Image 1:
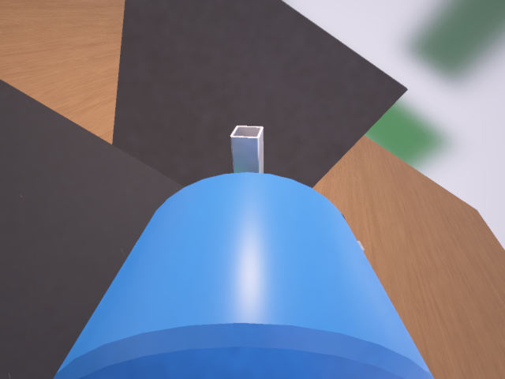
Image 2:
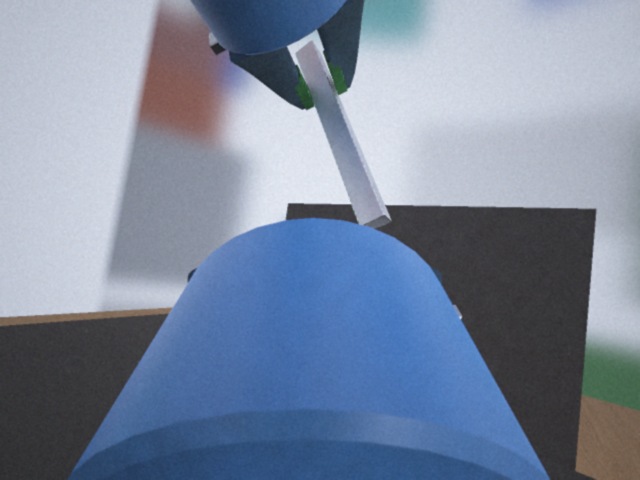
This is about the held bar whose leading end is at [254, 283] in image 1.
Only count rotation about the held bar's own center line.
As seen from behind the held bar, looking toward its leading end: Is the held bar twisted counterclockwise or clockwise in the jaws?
clockwise

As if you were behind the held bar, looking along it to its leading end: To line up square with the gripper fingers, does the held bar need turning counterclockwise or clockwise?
counterclockwise

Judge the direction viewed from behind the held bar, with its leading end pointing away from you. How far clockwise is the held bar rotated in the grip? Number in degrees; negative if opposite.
+11
